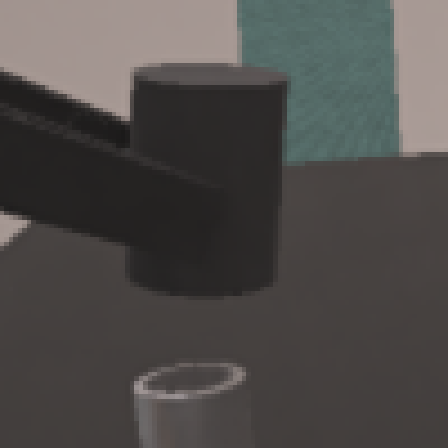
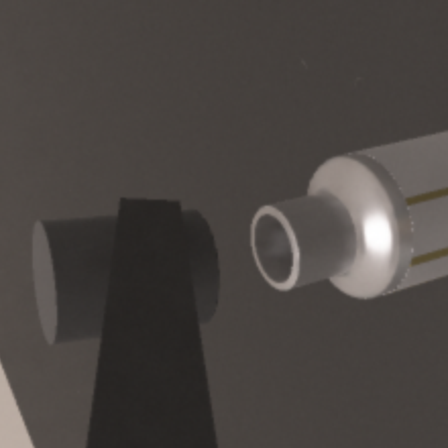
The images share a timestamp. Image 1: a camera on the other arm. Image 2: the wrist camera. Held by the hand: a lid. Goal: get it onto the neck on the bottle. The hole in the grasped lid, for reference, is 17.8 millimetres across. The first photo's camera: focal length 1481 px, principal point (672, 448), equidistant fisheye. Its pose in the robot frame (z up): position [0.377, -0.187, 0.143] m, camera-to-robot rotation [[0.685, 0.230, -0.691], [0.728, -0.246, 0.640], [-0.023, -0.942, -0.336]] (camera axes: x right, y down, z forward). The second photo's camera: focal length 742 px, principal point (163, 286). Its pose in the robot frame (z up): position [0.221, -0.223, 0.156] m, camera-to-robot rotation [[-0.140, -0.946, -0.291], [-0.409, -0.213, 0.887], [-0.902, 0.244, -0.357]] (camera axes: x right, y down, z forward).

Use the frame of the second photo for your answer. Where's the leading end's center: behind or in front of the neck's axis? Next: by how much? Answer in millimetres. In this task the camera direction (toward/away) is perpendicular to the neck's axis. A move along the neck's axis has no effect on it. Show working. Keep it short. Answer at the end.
The second photo: leading end at (197, 266), neck at (272, 248)
The first photo: leading end at (201, 275), neck at (189, 378)
Let g be the gap along the axis, d the offset away from the second photo's camera, and s the offset downward in the second photo
s ≈ -0.4 mm
In the second photo it looks 14.7 mm out along the axis: 0.87 g + 0.5 d = 14.7
In the first photo it looks 3.6 mm across the axis (right is positive): 0.76 d - 0.65 s = 3.6
Solving: g = 14.4 mm, d = 4.4 mm
So: Behind, 4.4 mm
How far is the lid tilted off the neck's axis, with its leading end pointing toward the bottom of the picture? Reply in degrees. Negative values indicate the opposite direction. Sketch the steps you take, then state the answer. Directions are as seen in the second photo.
Leading end at (197, 266)
20 mm back along its center line: (95, 277)
If it were straight, that would be at (99, 292)
The difference has a component of 15.8 px toward the top of the picture
At about 5.49 px/mm, that's 15.8 / 5.49 = 2.9 mm
Its tail end leans asin(2.9 / 20) = 8° that way, so its leading end points toward the bottom of the picture
So: +8
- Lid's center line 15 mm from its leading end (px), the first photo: (205, 174)
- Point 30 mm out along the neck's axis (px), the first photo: (166, 175)
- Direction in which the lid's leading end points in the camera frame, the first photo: [-0.12, 0.92, 0.36]
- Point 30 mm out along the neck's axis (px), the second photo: (130, 286)
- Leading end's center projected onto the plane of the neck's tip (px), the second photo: (261, 249)
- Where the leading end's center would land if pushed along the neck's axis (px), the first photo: (212, 371)
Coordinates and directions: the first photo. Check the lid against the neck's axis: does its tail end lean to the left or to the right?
Right
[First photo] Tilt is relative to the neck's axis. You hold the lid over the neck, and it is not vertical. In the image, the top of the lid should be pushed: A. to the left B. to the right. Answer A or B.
A
